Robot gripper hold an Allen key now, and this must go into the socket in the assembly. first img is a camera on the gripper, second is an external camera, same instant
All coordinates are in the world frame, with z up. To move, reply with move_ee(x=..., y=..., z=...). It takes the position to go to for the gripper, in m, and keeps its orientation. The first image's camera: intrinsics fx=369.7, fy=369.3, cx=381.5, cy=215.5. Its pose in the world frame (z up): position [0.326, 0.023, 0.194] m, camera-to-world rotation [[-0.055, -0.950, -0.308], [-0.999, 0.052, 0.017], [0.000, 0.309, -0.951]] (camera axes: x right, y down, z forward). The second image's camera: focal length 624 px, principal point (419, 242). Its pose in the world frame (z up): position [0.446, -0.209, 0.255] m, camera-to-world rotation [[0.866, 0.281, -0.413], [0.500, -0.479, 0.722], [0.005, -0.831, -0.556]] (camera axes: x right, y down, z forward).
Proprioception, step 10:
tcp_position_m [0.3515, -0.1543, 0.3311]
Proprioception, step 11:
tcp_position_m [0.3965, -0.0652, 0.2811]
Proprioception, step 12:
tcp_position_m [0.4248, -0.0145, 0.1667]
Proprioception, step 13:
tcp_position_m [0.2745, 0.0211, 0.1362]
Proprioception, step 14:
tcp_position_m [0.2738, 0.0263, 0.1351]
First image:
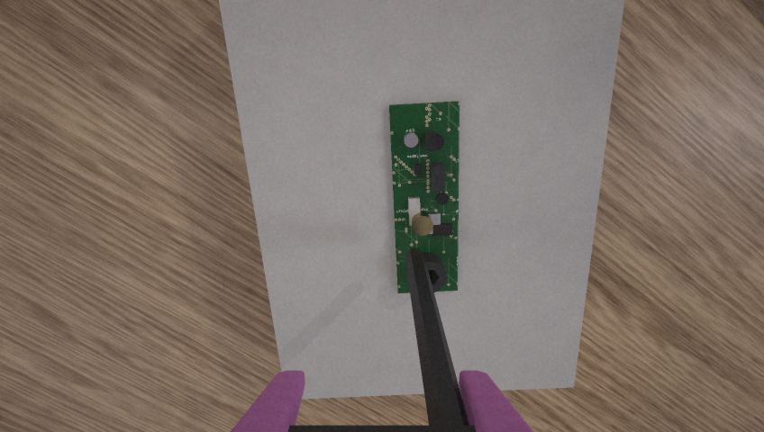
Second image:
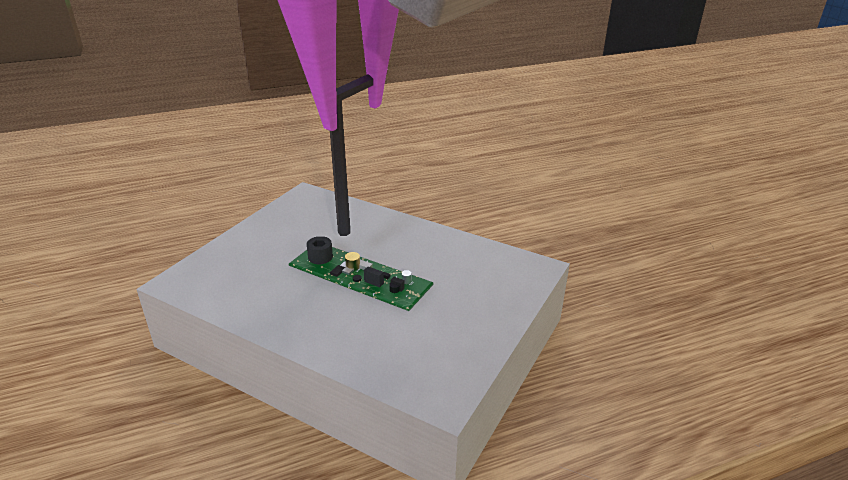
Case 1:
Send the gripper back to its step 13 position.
move_ee(x=0.2745, y=0.0211, z=0.1362)

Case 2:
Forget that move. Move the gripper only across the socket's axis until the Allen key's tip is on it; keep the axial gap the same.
move_ee(x=0.2608, y=0.0203, z=0.1351)
